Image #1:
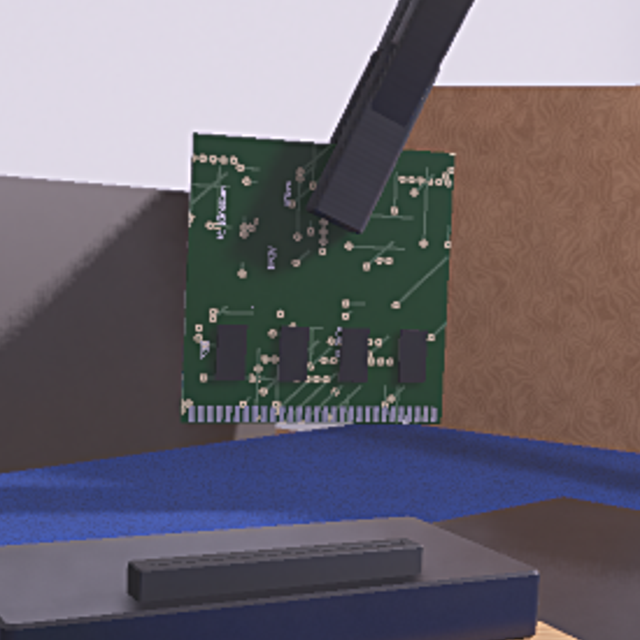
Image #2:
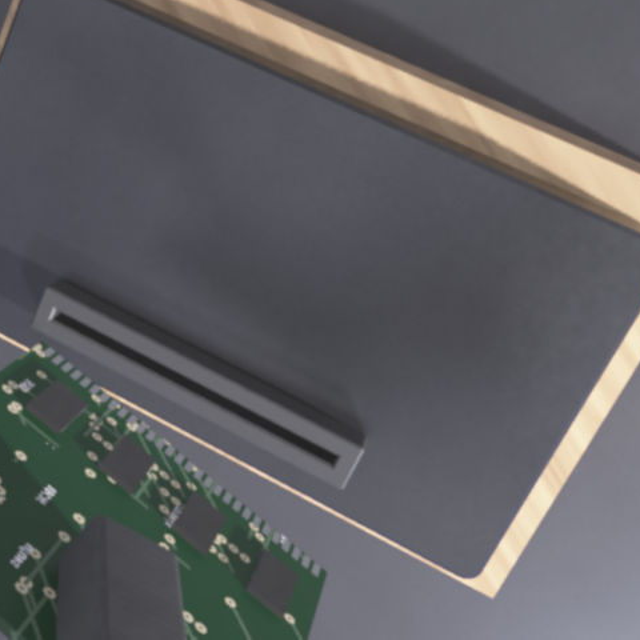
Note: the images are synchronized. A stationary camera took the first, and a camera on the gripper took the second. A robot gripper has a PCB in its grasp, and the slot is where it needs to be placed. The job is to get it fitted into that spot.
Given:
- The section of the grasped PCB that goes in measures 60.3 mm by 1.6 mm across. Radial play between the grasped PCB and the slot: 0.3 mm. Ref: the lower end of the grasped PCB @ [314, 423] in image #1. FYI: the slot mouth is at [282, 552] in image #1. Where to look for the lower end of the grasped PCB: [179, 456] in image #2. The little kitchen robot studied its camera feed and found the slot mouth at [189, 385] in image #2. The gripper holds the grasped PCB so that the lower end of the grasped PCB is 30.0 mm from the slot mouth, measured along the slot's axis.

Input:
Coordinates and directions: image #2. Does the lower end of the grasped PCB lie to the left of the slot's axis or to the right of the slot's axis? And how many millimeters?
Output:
Right, 6 mm
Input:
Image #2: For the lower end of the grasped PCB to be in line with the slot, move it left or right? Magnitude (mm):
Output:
Left, 6 mm
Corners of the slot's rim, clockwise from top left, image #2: [56, 310], [335, 455], [330, 465], [52, 320]
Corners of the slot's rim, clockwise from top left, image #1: [150, 562], [398, 541], [402, 543], [153, 564]
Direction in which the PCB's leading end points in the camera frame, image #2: [0.33, -0.21, 0.92]
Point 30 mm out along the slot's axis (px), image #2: [146, 437]
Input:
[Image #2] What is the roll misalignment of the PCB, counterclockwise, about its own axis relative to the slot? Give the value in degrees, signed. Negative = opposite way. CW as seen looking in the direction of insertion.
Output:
-12
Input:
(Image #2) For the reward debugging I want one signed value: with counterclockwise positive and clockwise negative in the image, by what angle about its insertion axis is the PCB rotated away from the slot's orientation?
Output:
-12°
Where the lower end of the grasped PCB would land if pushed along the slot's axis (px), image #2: [218, 402]
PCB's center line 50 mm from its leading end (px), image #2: [80, 595]
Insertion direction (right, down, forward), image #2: [0.33, -0.21, 0.92]
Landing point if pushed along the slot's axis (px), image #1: [308, 550]
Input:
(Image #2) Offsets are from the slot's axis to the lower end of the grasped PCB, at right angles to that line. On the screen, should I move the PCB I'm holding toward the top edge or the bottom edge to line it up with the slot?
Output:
top
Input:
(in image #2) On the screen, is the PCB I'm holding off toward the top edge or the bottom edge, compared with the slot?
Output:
bottom
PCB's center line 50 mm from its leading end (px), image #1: [325, 209]
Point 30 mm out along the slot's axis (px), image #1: [288, 424]
